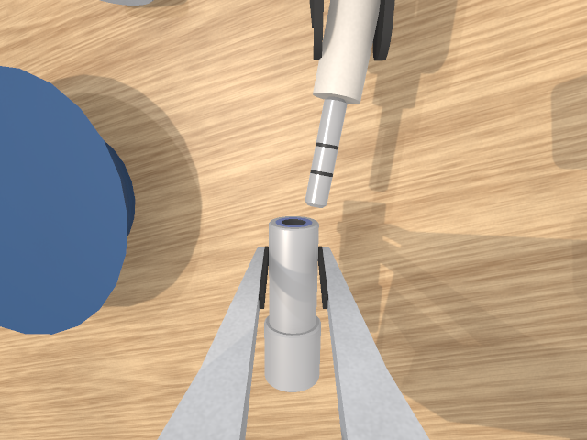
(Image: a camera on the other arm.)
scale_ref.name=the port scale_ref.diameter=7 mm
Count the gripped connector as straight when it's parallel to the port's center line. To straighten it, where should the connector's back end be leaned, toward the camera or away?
It should be leaned toward the camera.

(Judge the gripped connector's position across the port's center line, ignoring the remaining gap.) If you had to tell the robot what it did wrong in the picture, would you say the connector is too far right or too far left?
I'd say it's too far right.

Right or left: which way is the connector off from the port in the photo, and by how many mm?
Right, 6 mm

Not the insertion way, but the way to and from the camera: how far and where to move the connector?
2 mm closer to the camera

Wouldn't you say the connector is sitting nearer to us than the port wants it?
No

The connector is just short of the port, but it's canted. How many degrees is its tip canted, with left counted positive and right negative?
+9.8°

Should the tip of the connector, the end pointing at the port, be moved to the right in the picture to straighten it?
Yes

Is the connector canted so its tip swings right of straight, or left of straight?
Left
